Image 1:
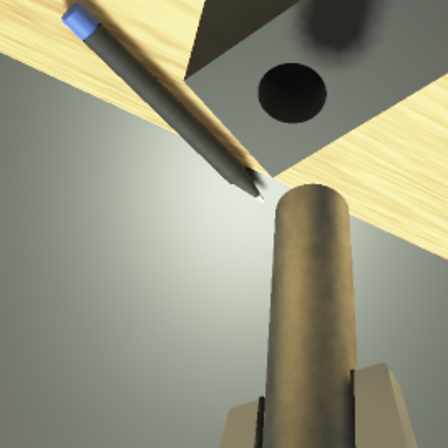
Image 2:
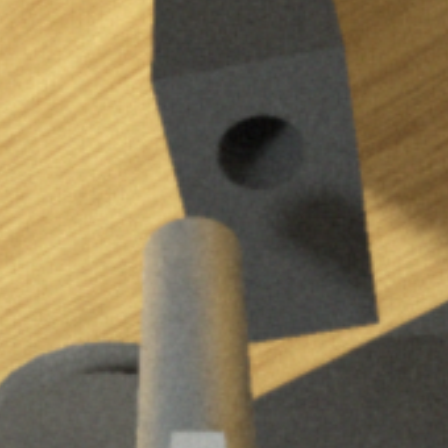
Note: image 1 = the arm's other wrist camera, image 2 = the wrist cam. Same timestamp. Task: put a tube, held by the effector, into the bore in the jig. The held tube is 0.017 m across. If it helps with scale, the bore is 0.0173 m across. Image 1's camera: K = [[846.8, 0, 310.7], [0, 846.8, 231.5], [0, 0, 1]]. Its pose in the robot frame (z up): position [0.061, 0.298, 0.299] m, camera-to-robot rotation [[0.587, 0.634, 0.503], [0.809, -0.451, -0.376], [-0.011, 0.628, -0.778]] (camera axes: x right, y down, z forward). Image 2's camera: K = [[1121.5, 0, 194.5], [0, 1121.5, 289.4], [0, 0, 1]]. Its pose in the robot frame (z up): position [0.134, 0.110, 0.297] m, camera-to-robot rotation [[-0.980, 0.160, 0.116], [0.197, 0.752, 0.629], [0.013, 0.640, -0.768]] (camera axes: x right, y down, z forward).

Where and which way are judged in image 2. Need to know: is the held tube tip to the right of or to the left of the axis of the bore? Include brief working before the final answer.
Leading end at x=192, y=256, bore at x=261, y=153
Gap along the axis ≈ 32.8 mm
Pushed straight in, it lands at x=190, y=152
Its miss has a component of 70.1 px to the left
Scale that way ≈ 5.14 px/mm
Offset = 70.1 / 5.14 = 13.6 mm
Answer: left
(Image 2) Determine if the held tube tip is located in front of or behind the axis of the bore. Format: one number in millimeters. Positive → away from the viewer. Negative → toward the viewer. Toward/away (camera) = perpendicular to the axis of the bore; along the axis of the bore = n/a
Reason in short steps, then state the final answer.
Image 2: leading end at x=192, y=256, bore at x=261, y=153
Image 1: leading end at x=312, y=213, bore at x=292, y=93
Let g be the gap along the axis, d the offset away from image 2's camera, and s the offset to the right in image 2
s ≈ -13.6 mm
In image 2 it looks 16.2 mm out along the axis: 0.55 g + 0.84 d + 0.05 s = 16.2
In image 1 it looks 26.9 mm out along the axis: 0.5 g - 0.47 d - 0.73 s = 26.9
Solving: g = 32.7 mm, d = -1.3 mm
Answer: -1.3
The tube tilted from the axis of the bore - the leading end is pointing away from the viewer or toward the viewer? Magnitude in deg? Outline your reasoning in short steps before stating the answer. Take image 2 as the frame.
If it were straight, the tube would be seen about 38° from end-on
It's seen about 39° from end-on
Its rear end leans 39 - 38 = 1° away from the viewer, so its leading end points toward the viewer
Answer: 1° toward
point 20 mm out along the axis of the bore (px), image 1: x=289, y=137
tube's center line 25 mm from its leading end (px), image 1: x=312, y=287
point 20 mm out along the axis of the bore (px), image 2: x=267, y=213
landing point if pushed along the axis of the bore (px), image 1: x=313, y=136
